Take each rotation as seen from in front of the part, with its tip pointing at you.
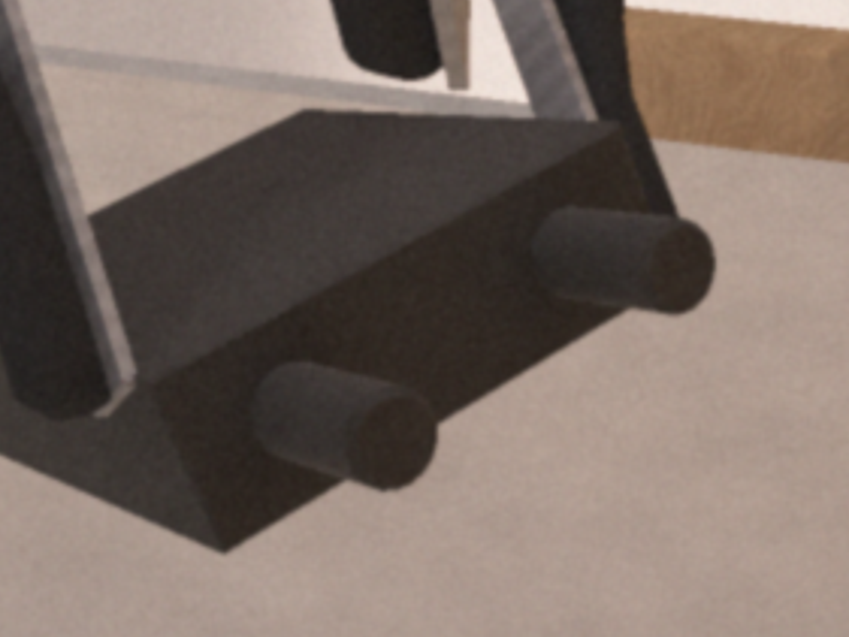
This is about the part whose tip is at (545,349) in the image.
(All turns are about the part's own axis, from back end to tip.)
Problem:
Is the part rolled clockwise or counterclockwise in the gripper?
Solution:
counterclockwise

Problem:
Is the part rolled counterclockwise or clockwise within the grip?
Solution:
counterclockwise
